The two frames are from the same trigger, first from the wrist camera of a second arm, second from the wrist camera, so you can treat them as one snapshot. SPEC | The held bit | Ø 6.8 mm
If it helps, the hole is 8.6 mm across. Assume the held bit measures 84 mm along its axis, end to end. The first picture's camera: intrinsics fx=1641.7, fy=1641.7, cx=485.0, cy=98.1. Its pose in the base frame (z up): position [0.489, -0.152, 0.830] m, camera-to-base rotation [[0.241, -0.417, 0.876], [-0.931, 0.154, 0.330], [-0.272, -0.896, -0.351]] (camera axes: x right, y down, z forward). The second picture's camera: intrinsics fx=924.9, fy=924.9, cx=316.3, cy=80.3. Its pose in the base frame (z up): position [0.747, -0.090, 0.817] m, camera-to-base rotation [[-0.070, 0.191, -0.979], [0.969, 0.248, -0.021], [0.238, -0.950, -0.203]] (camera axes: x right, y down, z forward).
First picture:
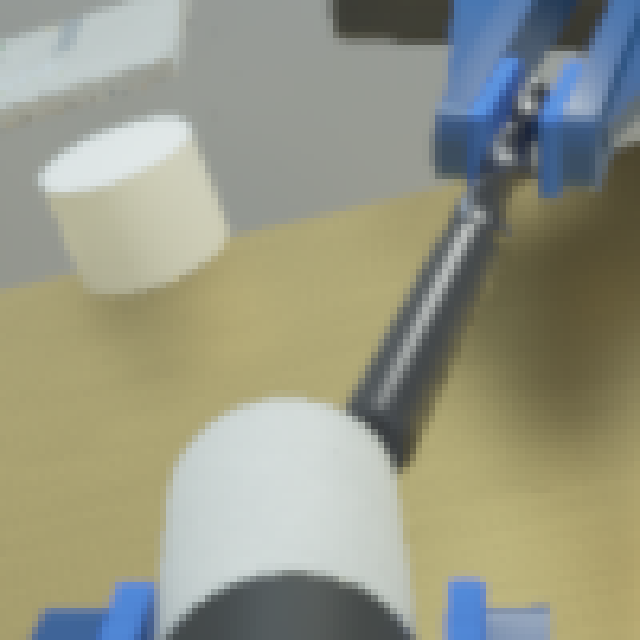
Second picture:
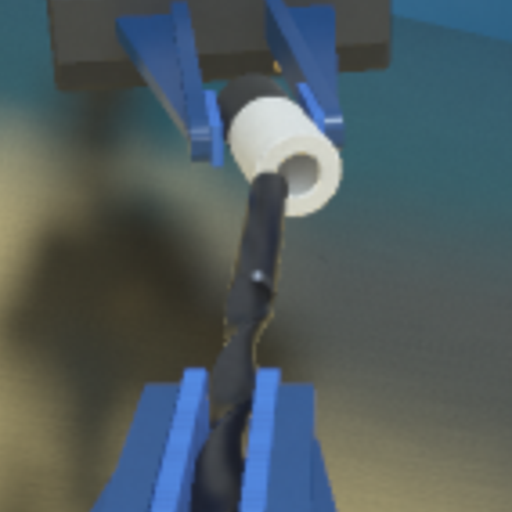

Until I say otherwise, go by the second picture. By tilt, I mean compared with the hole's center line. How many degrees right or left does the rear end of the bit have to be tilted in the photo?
18.3° right.
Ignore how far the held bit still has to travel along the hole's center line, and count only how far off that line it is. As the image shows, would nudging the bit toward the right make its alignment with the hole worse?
No
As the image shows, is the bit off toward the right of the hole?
No
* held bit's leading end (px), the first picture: (371, 447)
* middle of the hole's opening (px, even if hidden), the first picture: (283, 498)
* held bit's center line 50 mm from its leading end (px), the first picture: (491, 205)
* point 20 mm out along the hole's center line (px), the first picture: (281, 374)
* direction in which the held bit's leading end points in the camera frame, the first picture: [-0.19, 0.32, -0.93]
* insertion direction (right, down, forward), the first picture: [0.13, 0.31, -0.94]
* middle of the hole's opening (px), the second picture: (298, 175)
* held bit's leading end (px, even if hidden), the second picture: (269, 186)
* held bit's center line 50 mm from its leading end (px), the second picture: (244, 344)
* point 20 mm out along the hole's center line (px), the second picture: (332, 221)
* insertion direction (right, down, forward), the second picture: [-0.30, -0.29, 0.91]
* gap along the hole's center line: 5.0 mm
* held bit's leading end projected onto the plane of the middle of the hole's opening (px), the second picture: (263, 176)
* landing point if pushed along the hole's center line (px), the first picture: (375, 481)
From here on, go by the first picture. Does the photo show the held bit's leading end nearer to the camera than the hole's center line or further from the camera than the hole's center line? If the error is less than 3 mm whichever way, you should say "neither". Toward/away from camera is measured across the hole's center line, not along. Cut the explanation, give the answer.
neither
